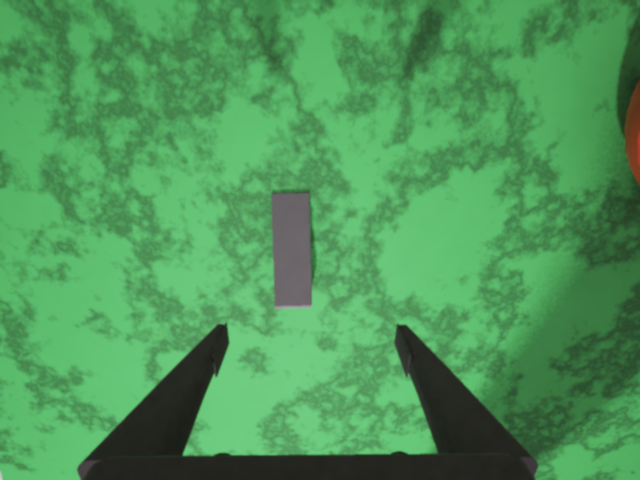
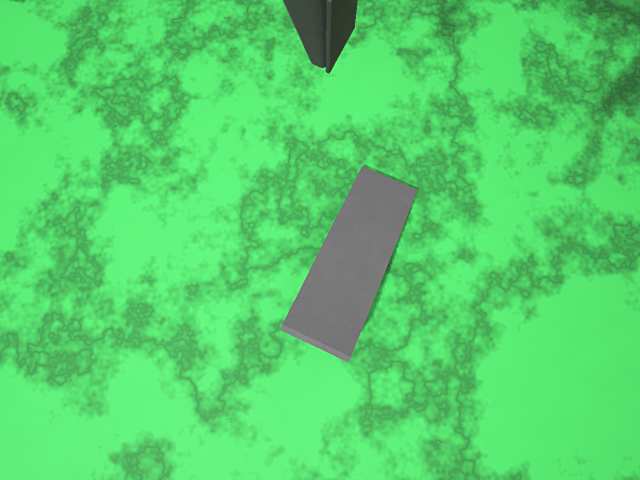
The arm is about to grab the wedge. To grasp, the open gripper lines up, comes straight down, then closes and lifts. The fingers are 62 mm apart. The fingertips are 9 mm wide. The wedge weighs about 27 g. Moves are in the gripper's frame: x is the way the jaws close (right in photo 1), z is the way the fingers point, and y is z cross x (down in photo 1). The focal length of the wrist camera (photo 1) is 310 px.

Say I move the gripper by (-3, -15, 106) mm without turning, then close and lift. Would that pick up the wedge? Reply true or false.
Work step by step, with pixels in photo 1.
Open fingertips: (262, 210) and (354, 211)
Their height above the table: 8 mm
Way in: clear.
The fingers overlap it by 1 mm from their tips.
They only catch its edge, so the first finger pushes it aside.
Answer: false
